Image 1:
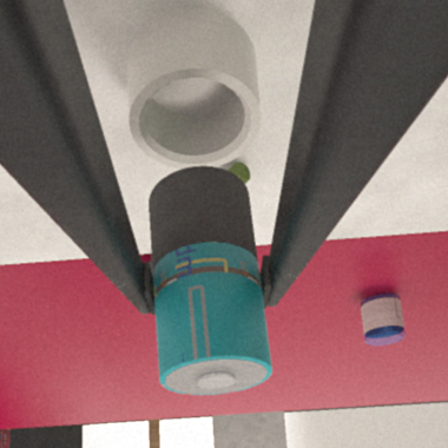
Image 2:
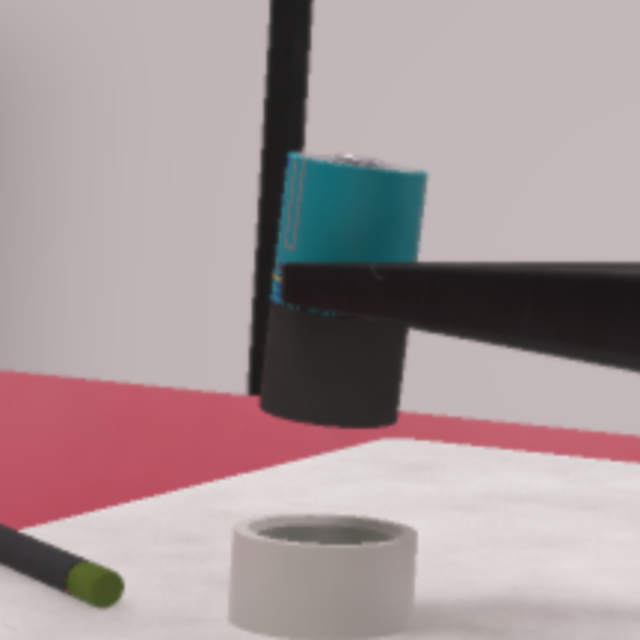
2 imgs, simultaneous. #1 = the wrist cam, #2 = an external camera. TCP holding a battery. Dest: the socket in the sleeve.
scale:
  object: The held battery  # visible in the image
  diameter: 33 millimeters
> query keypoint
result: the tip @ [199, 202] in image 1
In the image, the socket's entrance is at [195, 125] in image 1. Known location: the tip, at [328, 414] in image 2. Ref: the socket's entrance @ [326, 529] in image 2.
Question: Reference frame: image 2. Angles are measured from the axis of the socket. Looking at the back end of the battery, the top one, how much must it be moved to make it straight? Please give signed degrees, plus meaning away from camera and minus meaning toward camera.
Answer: +4°
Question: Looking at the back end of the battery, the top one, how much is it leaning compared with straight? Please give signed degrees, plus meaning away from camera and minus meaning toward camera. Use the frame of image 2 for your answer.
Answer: -4°
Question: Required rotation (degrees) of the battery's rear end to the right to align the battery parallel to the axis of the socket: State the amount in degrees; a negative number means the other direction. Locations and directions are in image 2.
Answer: -3
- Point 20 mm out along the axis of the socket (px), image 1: [198, 178]
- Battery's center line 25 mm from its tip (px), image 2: [340, 312]
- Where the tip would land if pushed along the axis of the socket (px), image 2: [321, 528]
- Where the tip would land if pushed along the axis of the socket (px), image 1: [195, 129]
